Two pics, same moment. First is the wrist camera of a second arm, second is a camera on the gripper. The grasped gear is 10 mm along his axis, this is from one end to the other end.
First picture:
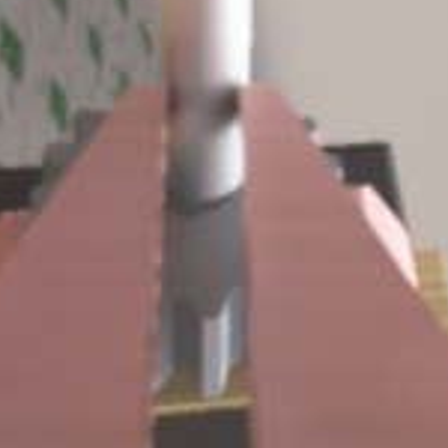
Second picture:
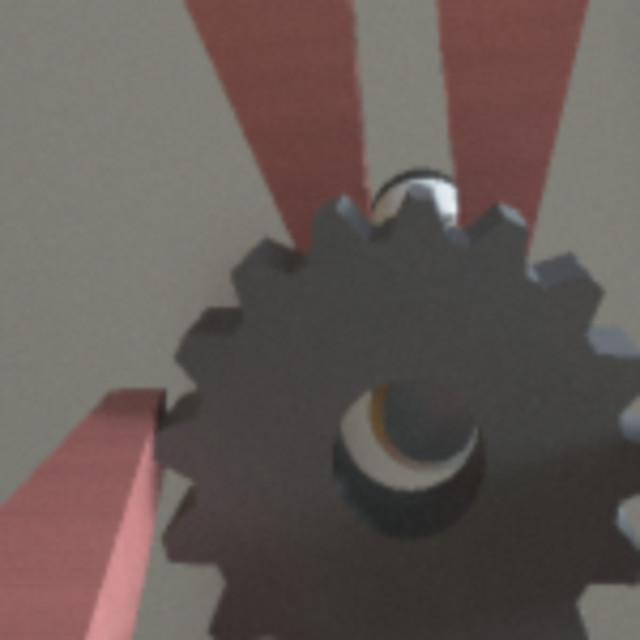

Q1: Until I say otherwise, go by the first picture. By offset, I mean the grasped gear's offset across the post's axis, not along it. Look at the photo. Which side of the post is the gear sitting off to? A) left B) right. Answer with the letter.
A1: A
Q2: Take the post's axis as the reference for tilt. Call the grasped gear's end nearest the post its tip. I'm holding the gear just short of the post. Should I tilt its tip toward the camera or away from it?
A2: Toward the camera.
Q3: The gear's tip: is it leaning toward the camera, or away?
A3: away
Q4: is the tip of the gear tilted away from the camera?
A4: yes
